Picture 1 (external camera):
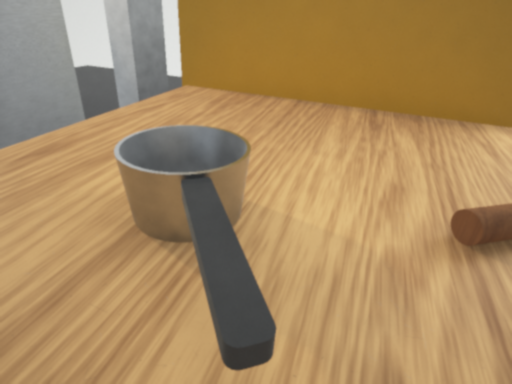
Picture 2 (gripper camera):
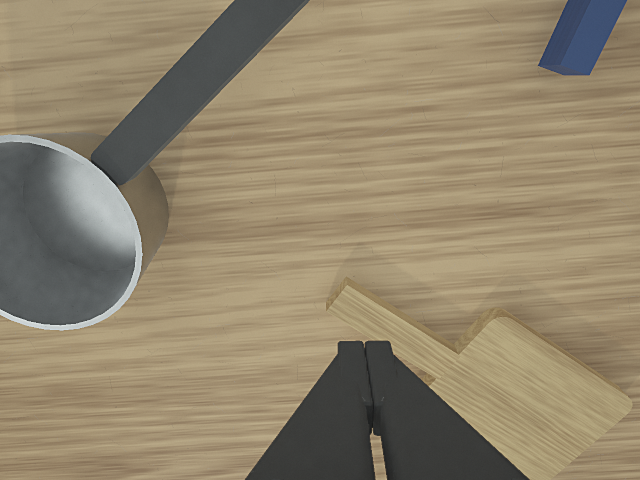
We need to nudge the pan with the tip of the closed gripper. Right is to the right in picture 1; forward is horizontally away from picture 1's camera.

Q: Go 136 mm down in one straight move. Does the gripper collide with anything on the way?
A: No.
